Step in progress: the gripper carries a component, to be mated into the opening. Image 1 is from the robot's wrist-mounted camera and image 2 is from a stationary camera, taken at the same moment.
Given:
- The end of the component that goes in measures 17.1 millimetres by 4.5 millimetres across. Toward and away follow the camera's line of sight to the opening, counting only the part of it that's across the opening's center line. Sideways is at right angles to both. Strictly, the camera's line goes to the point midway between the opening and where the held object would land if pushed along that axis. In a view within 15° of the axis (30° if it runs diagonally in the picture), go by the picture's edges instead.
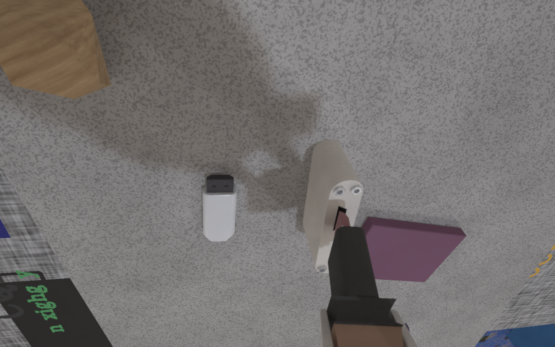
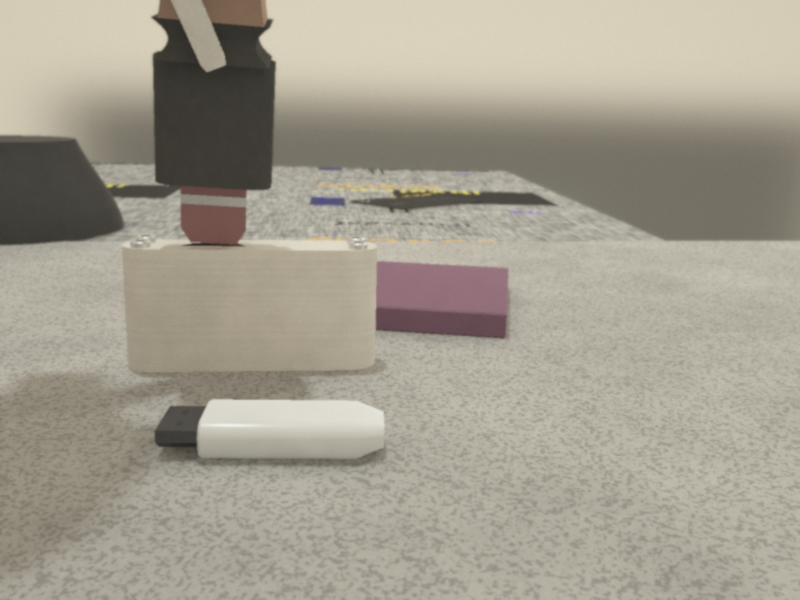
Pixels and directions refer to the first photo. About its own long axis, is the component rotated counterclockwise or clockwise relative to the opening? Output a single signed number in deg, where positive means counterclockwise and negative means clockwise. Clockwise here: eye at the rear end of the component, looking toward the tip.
0
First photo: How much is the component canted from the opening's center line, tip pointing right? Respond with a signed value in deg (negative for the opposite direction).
10
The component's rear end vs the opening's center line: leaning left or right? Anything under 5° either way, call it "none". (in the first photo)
Left
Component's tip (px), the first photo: [340, 219]
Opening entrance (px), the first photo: [340, 218]
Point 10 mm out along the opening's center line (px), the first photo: [346, 233]
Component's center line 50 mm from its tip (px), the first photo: [356, 319]
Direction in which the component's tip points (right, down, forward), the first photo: [0.02, -0.66, 0.75]
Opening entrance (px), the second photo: [214, 244]
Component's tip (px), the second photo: [214, 241]
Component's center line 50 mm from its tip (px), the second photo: [215, 51]
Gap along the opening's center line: 0.9 mm
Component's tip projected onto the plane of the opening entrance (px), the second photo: [214, 244]
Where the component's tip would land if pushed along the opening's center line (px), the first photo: [340, 218]
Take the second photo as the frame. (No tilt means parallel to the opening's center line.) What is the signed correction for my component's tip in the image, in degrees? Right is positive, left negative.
2°
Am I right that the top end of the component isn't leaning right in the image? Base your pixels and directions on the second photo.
No
